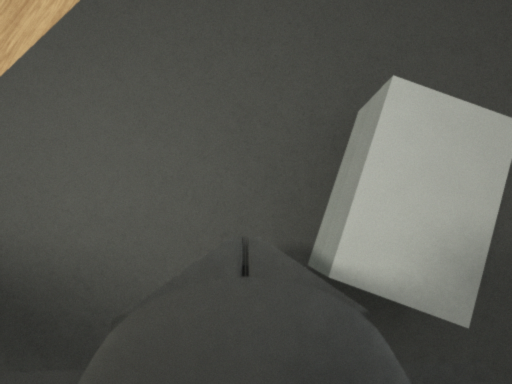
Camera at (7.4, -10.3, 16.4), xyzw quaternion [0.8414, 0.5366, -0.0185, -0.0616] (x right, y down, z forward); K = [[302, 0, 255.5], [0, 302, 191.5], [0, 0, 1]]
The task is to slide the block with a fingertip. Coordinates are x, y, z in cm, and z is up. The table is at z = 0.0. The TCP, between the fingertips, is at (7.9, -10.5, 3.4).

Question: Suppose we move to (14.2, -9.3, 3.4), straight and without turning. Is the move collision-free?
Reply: Yes

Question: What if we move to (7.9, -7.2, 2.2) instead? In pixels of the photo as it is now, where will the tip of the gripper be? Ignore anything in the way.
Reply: (309, 210)

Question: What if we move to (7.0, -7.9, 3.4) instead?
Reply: (291, 196)
